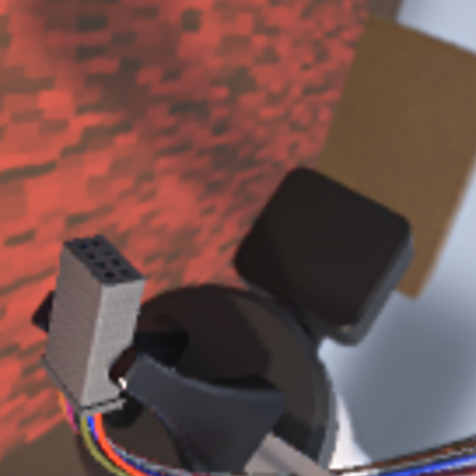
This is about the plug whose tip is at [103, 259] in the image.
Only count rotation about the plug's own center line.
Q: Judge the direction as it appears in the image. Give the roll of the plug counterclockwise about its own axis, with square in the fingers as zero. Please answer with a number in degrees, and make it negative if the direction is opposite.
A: -16

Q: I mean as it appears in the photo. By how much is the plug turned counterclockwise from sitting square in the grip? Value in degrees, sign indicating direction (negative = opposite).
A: -16

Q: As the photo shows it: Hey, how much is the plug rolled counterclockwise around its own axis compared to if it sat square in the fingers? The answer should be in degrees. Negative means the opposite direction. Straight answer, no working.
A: -16
